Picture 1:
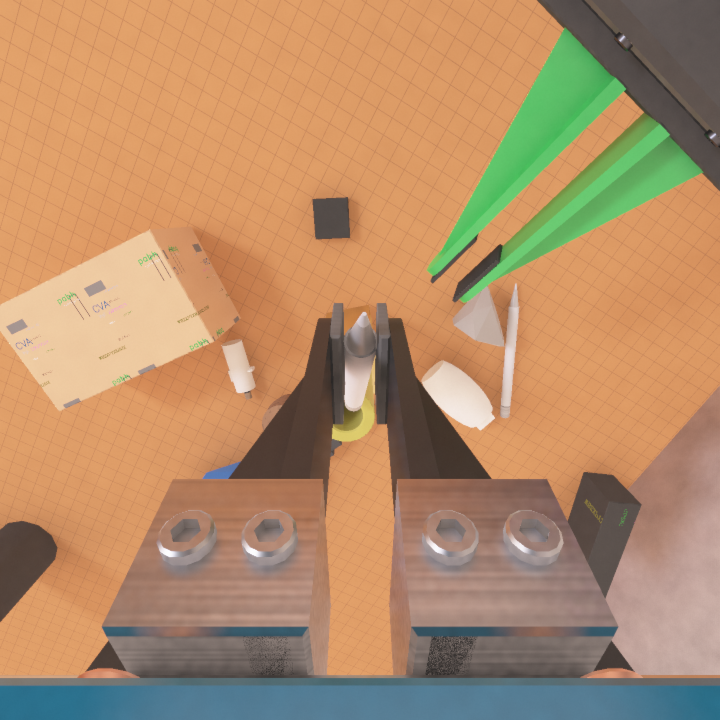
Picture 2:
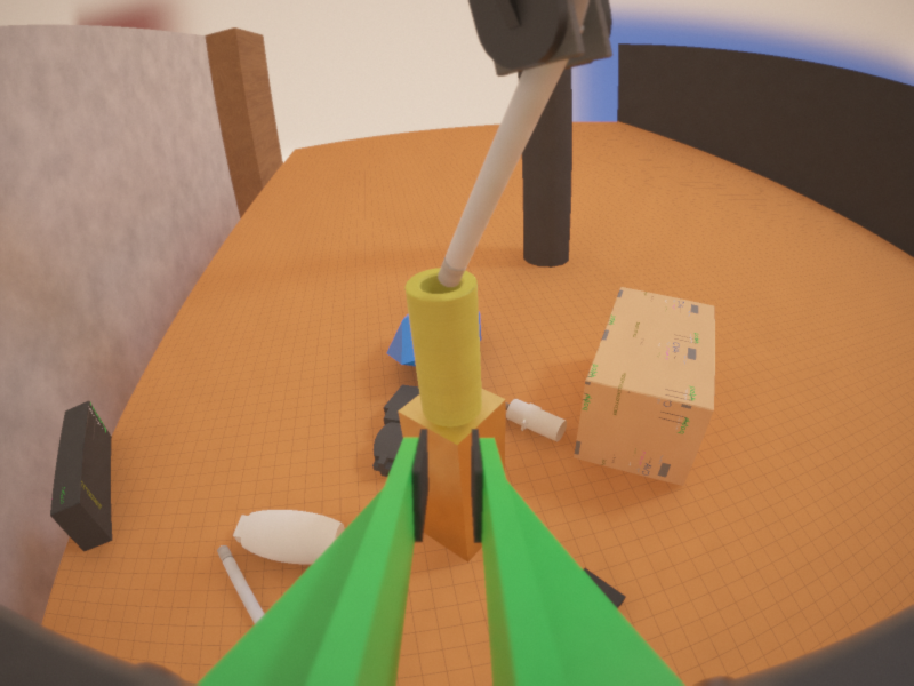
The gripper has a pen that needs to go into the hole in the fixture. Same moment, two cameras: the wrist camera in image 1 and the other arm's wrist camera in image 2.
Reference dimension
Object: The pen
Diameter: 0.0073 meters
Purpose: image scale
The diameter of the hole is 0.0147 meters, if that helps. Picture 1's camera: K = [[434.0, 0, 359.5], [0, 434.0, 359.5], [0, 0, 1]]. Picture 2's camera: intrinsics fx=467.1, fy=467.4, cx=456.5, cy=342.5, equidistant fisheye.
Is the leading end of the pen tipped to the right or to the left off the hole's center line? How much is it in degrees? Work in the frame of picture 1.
0°
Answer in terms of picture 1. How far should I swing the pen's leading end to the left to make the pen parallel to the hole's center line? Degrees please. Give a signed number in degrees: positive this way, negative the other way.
0
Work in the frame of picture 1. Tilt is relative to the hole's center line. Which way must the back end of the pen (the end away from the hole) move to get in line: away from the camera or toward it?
Away from the camera
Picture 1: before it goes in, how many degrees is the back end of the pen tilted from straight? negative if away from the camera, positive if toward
+33°
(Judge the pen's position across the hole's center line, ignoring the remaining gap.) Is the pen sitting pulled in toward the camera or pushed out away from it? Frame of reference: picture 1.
Pulled in toward the camera, 9 mm.
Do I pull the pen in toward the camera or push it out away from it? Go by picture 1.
Push it out away from the camera, 9 mm.
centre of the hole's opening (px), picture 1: (346, 416)
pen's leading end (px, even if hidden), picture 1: (353, 402)
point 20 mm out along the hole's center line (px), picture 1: (344, 439)
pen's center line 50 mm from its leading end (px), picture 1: (356, 378)
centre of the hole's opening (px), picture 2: (440, 282)
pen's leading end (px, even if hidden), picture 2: (448, 279)
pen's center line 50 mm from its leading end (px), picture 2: (500, 162)
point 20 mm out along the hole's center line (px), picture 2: (436, 228)
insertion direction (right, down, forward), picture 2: [0.06, 0.82, 0.57]
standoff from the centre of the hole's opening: 6 mm
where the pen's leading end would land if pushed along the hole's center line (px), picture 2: (449, 294)
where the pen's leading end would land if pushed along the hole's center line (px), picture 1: (353, 397)
